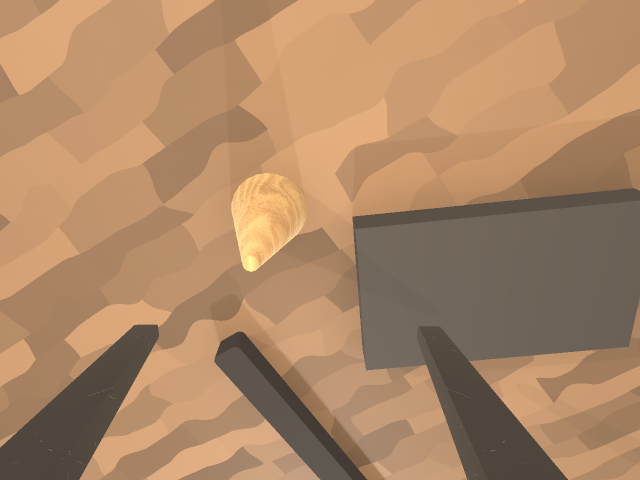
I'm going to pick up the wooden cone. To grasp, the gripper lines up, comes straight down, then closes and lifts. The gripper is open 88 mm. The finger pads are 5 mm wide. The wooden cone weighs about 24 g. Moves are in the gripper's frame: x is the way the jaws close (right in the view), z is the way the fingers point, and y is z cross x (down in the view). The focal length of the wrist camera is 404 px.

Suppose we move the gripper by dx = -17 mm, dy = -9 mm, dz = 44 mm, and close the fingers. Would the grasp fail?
No

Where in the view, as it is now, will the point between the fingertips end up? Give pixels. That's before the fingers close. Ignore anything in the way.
[255, 254]
